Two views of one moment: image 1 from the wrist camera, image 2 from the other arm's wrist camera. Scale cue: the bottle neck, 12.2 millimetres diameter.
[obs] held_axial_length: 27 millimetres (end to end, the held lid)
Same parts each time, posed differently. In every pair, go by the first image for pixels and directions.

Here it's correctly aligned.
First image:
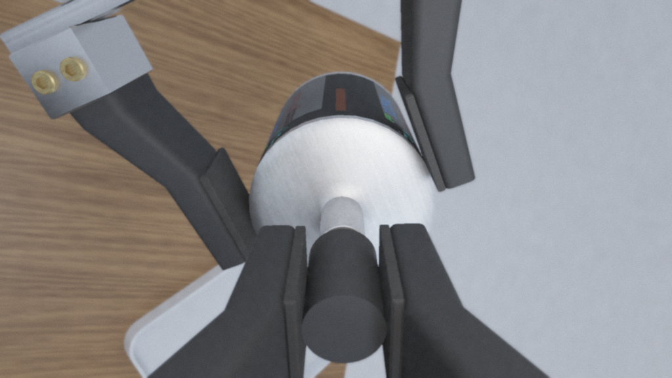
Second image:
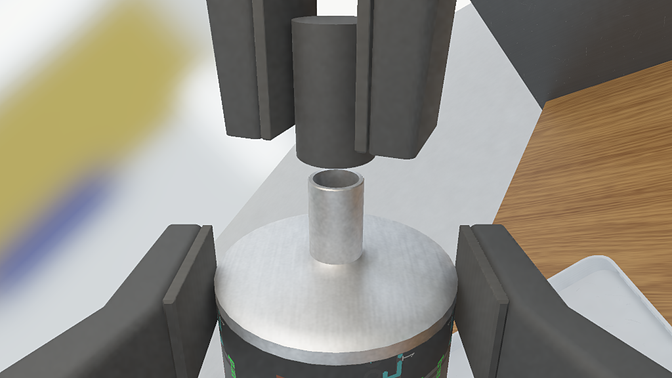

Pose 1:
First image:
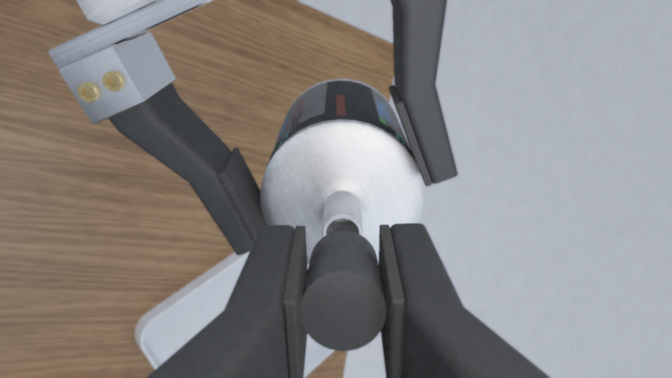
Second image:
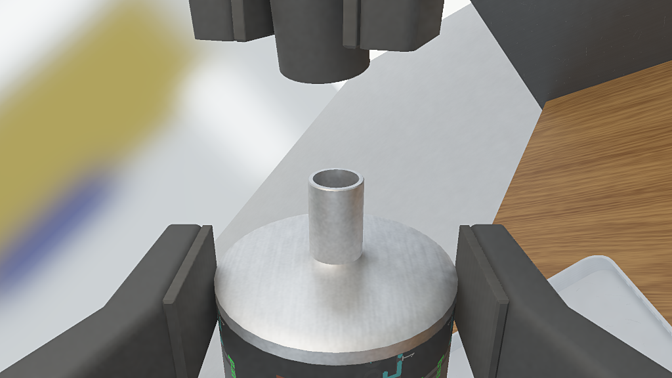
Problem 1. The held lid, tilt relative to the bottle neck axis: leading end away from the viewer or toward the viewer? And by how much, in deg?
12° away
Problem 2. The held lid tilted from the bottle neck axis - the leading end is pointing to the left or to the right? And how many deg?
1° right
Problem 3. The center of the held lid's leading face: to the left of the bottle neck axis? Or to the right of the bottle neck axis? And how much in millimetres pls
0.2 mm right
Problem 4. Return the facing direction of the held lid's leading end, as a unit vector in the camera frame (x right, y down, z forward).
[0.02, -0.21, 0.98]
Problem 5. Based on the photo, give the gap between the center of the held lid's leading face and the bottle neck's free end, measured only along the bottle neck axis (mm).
24.6

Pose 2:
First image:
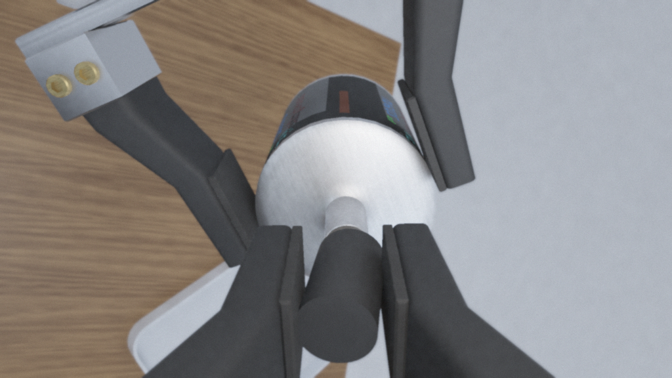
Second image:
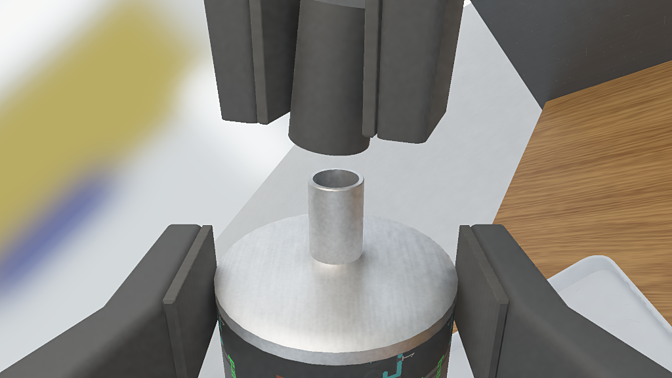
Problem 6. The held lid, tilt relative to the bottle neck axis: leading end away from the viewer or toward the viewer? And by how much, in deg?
0°
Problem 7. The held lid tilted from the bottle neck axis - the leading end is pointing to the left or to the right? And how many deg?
8° right
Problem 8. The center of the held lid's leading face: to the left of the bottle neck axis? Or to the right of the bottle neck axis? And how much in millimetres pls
1.0 mm right
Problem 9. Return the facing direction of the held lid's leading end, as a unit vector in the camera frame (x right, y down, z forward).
[0.14, -0.40, 0.90]
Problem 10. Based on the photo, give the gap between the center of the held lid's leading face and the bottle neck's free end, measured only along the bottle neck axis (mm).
9.1
